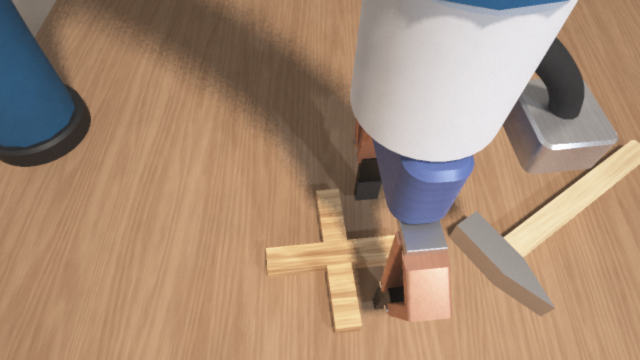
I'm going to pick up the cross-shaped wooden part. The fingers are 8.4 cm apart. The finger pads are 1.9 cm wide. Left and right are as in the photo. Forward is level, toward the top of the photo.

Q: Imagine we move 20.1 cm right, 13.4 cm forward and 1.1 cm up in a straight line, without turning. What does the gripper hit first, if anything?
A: The hammer
